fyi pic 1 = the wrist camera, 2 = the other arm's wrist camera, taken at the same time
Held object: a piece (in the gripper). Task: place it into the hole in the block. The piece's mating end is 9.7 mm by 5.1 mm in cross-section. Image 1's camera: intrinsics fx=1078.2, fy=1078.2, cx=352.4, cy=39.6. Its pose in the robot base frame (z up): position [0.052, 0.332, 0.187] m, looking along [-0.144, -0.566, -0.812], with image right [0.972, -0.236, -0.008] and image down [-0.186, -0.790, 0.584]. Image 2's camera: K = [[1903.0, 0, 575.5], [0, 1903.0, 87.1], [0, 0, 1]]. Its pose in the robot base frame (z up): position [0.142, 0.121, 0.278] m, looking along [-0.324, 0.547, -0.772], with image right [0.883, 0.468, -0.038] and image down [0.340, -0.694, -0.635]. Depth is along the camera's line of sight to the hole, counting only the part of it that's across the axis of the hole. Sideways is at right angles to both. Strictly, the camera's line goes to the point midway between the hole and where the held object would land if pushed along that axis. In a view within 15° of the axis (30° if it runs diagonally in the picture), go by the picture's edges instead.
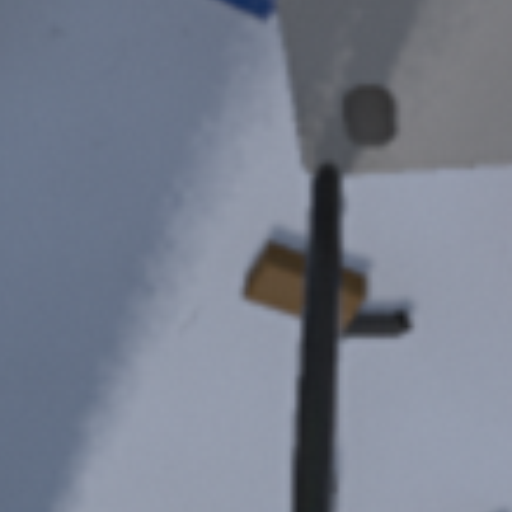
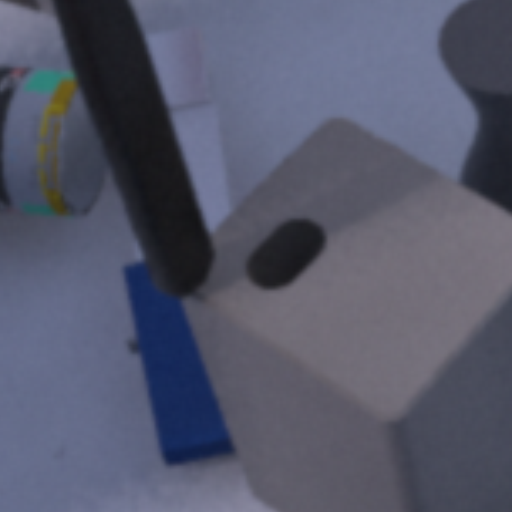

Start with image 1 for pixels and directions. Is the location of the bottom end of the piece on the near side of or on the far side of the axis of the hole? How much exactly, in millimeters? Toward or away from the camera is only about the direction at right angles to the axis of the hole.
12.1 mm to the far side

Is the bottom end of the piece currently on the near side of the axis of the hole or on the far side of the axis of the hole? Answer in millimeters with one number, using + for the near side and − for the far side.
-12.1

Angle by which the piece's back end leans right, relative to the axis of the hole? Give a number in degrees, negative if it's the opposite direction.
0

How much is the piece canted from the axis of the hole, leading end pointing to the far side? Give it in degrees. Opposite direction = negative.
0
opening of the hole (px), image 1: (370, 116)
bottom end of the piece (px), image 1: (328, 176)
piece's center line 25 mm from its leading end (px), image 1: (322, 300)
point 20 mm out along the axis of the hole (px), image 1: (370, 211)
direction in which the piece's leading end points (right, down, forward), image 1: [0.02, -0.58, 0.81]
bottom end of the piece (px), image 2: (189, 283)
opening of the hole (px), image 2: (286, 253)
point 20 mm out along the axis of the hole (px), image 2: (262, 166)
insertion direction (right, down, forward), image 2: [0.04, 0.63, 0.77]
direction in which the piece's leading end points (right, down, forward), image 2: [0.04, 0.64, 0.77]
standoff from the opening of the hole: 0.2 mm
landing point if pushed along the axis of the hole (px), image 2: (190, 283)
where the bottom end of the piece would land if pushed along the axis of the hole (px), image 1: (328, 175)
